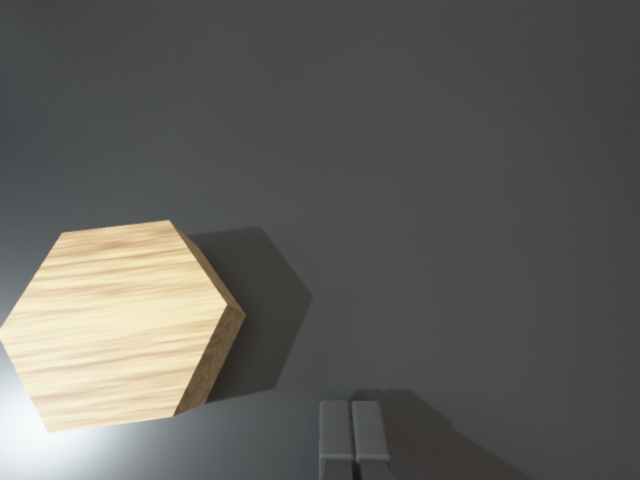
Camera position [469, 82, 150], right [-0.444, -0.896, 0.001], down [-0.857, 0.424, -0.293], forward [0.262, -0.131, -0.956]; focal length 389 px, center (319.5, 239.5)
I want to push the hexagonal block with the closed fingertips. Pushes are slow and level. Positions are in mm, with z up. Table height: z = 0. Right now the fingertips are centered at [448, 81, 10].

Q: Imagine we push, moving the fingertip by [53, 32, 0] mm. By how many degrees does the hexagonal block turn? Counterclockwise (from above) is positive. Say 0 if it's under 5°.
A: 18
